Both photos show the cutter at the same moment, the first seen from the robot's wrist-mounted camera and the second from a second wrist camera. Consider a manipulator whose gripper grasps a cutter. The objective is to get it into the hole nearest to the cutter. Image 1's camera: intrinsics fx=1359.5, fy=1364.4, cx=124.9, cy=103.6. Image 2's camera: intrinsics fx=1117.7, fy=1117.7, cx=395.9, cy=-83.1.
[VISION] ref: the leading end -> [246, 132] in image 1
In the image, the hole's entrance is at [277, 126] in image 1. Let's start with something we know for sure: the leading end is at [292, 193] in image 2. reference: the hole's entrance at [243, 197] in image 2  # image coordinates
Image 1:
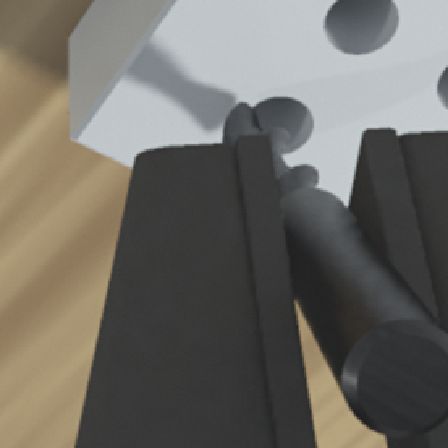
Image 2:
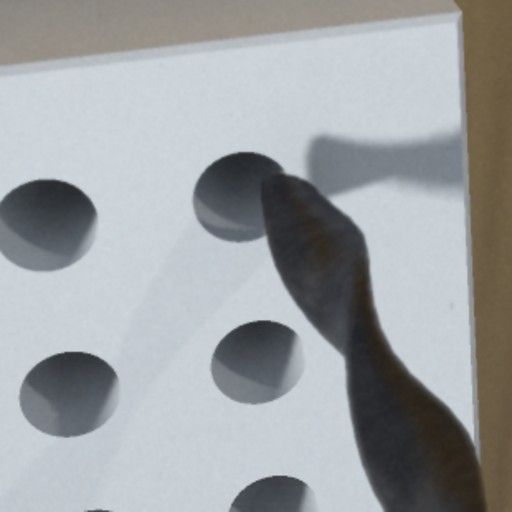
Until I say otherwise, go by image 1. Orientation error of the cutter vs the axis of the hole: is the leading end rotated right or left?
Left
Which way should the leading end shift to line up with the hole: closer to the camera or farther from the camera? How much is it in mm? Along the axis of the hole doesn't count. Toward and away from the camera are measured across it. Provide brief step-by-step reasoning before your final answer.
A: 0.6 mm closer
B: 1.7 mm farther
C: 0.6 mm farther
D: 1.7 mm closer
Image 1: leading end at [246, 132], hole at [277, 126]
Image 2: leading end at [292, 193], hole at [243, 197]
Let g be the gap along the axis, d the offset away from image 1's camera, and s the offset to the right in image 1
s ≈ -3.1 mm
In image 1 it looks -0.2 mm out along the axis: 0.58 g + 0.81 d + 0.02 s = -0.2
In image 2 it looks 0.3 mm out along the axis: 0.47 g - 0.65 d + 0.6 s = 0.3
Solving: g = 2.2 mm, d = -1.7 mm
So: B
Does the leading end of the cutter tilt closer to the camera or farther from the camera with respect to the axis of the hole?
Farther
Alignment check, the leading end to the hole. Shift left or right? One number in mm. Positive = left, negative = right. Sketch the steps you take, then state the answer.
Leading end at [246, 132], hole at [277, 126]
Gap along the axis ≈ 2.3 mm
Pushed straight in, it lands at [244, 119]
Its miss has a component of 31.3 px left
Scale that way ≈ 9.96 px/mm
Offset = 31.3 / 9.96 = 3.1 mm
So: -3.1
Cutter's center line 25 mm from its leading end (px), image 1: [283, 189]
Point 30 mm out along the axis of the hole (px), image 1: [326, 332]
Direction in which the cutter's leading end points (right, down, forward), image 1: [-0.03, -0.17, 0.99]
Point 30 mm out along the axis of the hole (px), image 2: [284, 494]
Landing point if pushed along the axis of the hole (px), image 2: [288, 178]
